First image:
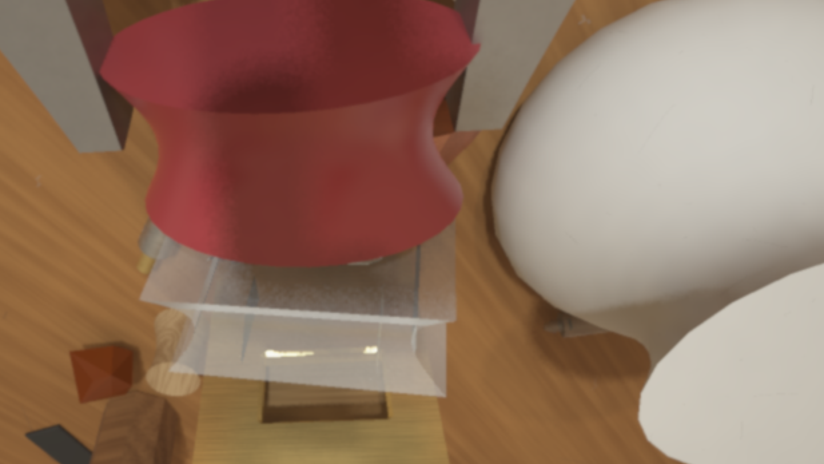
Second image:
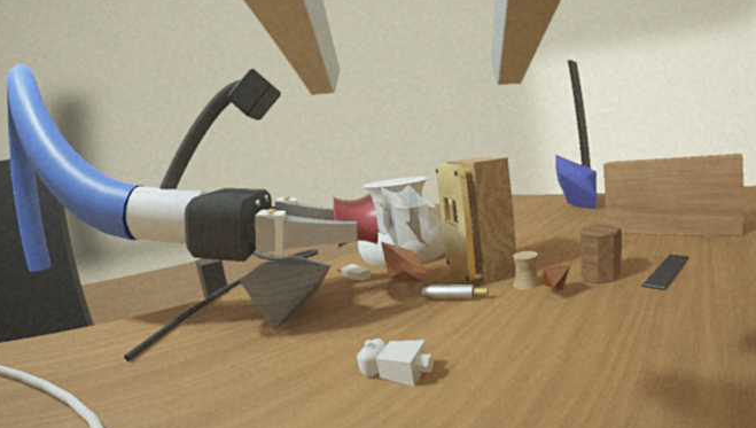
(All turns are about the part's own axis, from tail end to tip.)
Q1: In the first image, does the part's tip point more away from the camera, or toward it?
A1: Away

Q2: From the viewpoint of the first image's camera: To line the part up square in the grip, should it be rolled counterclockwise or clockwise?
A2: Counterclockwise

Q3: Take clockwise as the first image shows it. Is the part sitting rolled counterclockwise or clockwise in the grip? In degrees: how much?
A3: Clockwise, 9°

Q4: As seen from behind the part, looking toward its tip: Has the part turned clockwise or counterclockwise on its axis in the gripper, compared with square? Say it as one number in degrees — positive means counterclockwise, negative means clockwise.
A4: -9
